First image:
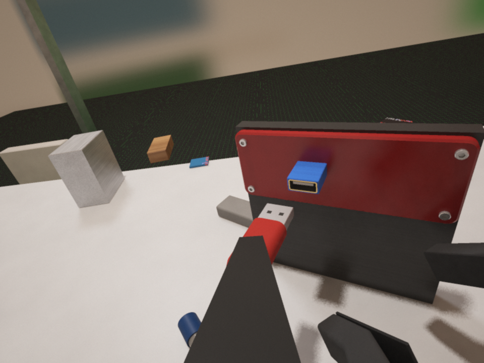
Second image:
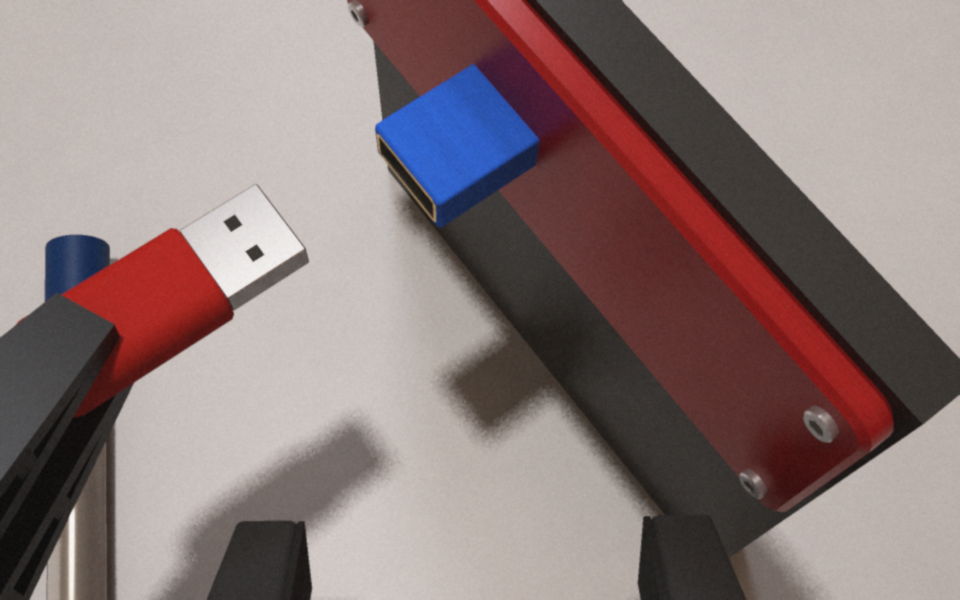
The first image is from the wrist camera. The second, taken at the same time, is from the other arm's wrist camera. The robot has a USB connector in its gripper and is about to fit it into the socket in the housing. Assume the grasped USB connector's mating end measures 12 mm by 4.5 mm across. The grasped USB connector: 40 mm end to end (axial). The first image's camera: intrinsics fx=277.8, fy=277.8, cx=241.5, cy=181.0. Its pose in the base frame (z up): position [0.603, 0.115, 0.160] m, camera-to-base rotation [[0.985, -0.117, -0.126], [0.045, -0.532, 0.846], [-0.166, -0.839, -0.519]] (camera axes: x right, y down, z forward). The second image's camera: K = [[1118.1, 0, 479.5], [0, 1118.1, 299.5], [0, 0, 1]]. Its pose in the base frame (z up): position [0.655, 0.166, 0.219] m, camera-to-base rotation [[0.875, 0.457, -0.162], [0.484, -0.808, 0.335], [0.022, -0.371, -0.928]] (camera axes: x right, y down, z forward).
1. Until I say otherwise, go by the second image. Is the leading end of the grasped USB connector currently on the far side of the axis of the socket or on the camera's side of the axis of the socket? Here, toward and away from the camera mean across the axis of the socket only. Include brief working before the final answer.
The second image: tip at [283, 222], socket at [406, 177]
The first image: tip at [280, 209], socket at [302, 186]
Let g be the gap along the axis, d the offset away from the second image's camera, and s the offset downward in the second image
s ≈ -3.7 mm
In the second image it looks 16.9 mm out along the axis: 0.97 g + 0.24 d = 16.9
In the first image it looks 13.1 mm out along the axis: 0.61 g + 0.79 d = 13.1
Solving: g = 16.5 mm, d = 3.9 mm
=> Far side

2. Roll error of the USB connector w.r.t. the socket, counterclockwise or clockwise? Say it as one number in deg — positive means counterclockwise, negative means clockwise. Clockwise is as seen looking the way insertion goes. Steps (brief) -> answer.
Across its tip, its midline runs from [258, 189] to [308, 255]
Matched to the socket, that would run from [258, 189] to [308, 255]
So it's rolled about 0°
=> 0

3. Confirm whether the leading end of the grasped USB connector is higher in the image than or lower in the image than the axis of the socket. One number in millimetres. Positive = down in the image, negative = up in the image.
-3.7
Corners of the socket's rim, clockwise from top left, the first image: [289, 180], [315, 183], [316, 192], [290, 188]
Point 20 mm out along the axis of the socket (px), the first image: [288, 212]
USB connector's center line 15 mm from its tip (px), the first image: [267, 231]
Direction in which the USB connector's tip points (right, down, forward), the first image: [0.45, -0.53, 0.72]
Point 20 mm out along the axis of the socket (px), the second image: [279, 258]
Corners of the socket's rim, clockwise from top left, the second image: [378, 135], [433, 203], [434, 219], [381, 153]
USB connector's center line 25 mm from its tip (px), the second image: [117, 326]
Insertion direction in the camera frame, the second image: [0.80, -0.55, 0.24]
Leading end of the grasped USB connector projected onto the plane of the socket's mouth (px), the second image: [385, 157]
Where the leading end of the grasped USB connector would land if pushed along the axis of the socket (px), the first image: [292, 188]
